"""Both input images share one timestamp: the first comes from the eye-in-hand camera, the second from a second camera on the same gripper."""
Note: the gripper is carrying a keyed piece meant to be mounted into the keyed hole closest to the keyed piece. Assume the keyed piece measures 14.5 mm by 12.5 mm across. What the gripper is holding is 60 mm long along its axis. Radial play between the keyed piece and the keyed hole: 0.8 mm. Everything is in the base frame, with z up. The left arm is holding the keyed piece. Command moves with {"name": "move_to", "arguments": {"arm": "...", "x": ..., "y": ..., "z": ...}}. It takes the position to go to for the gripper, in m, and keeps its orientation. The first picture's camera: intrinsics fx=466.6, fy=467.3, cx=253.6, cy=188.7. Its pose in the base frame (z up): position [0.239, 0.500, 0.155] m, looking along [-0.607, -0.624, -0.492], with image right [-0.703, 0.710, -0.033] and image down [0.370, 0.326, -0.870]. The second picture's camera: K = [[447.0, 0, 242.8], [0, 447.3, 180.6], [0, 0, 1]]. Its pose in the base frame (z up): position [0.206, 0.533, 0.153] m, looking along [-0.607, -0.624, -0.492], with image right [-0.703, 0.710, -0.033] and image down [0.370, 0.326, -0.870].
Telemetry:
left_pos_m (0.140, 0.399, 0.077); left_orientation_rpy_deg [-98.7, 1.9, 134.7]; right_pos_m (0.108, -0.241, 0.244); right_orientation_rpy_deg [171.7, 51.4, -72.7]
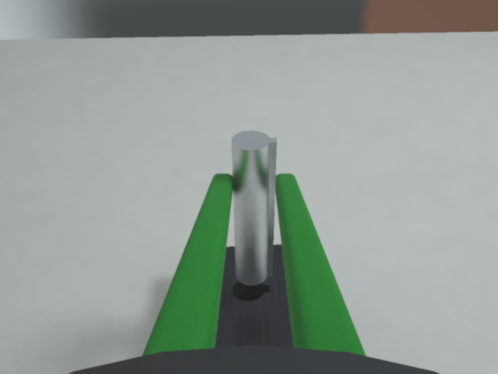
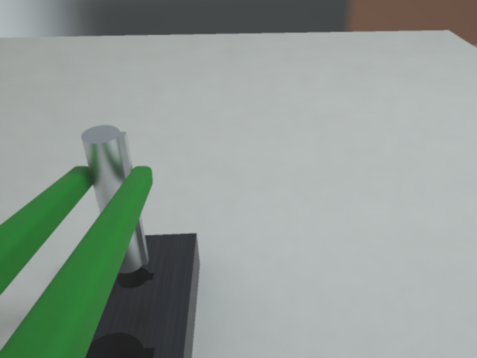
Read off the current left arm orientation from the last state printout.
[-98.7, 1.9, 134.7]
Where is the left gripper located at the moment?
(0.140, 0.399, 0.077)
